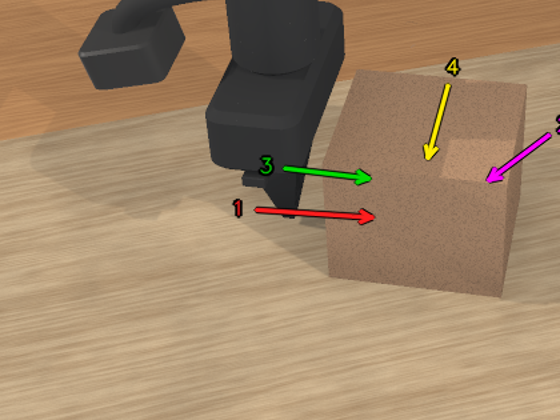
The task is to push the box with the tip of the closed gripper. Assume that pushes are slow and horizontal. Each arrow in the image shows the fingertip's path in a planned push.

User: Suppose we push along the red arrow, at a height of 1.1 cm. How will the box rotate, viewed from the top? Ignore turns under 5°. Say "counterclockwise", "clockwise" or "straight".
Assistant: straight
